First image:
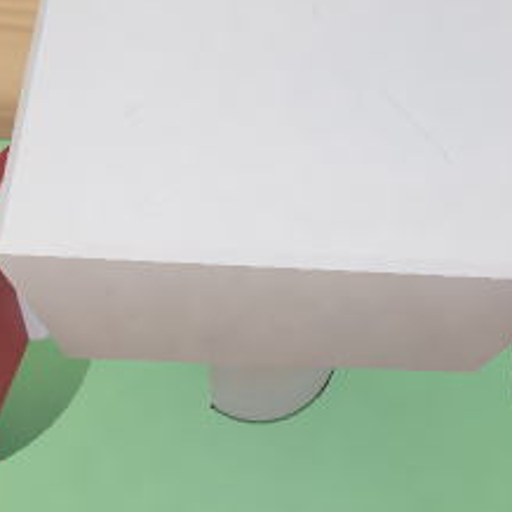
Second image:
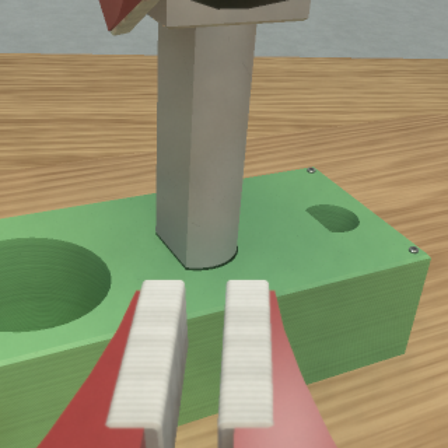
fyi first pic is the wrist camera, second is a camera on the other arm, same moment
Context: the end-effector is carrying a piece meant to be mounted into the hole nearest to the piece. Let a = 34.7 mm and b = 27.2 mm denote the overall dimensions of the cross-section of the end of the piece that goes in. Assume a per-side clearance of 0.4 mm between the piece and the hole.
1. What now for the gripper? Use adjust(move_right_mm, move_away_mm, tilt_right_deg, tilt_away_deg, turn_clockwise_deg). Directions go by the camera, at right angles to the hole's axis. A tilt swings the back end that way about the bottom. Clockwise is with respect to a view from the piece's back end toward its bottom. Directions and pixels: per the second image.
adjust(0.2, -0.2, 0, 0, 0)
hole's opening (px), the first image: (261, 343)
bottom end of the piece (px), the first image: (260, 341)
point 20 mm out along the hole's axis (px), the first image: (264, 320)
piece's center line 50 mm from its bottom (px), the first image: (271, 273)
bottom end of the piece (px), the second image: (193, 244)
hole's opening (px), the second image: (193, 246)
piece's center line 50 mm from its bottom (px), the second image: (198, 122)
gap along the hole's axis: 1 mm
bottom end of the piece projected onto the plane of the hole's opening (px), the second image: (193, 246)
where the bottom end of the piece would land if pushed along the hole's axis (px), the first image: (260, 341)

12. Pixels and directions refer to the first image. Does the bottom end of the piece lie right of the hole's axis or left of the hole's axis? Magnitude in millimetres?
0 mm
